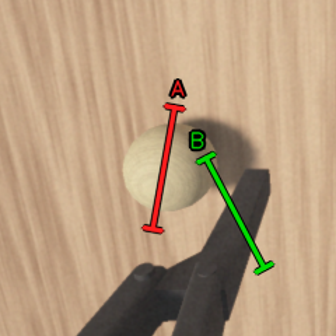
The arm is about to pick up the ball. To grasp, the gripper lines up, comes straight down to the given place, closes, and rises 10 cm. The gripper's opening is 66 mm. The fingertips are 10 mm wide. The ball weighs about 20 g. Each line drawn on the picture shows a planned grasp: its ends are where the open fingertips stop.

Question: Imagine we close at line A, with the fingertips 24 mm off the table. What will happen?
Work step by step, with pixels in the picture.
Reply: Open fingertips: [152, 229] and [174, 107]
Way in: clear.
The fingers overlap it by 16 mm from their tips.
Width at the pads: 38 mm
Once gripped, the pads press on it about 10° from head-on.
Weight: about 20 g
Center of mass: [171, 166], 2 mm horizontally from the middle of where it's gripped
The pads can hold that.
Answer: It's held firmly, and lifts cleanly.
